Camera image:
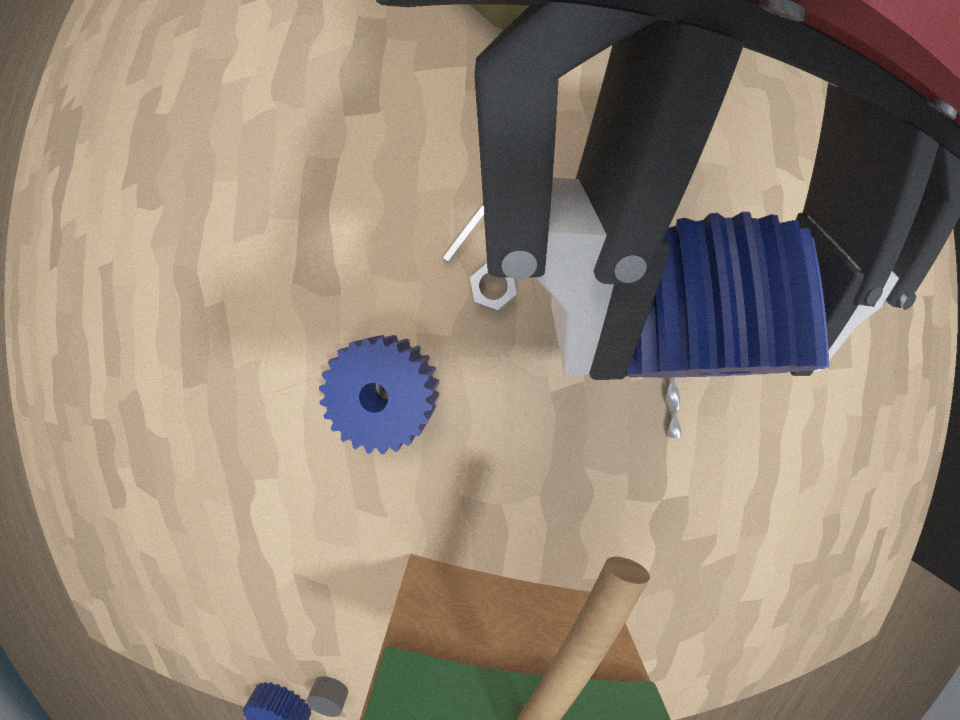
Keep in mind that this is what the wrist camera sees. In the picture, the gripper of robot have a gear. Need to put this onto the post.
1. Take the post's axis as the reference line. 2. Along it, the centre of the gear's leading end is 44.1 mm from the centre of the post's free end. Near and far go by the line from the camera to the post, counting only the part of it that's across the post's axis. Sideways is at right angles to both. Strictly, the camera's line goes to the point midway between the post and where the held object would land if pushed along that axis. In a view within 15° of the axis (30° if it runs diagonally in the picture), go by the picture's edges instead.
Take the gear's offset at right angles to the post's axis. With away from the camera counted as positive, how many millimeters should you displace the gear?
-3 mm

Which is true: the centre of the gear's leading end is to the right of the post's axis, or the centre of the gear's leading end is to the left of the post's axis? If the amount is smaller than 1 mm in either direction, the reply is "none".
right

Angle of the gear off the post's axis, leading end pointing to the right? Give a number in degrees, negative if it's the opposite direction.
+19

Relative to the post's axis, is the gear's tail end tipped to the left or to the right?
left

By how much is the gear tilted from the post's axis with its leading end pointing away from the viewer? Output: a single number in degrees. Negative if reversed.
-1

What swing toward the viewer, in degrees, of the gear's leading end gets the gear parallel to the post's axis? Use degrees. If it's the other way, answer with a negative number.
-1
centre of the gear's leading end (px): (724, 373)
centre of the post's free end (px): (627, 569)
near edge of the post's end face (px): (622, 579)
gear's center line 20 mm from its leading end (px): (717, 272)
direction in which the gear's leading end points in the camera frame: [0.00, 1.00, -0.08]
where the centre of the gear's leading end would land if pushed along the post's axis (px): (645, 571)
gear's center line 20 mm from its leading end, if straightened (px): (749, 274)
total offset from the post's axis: 4 mm
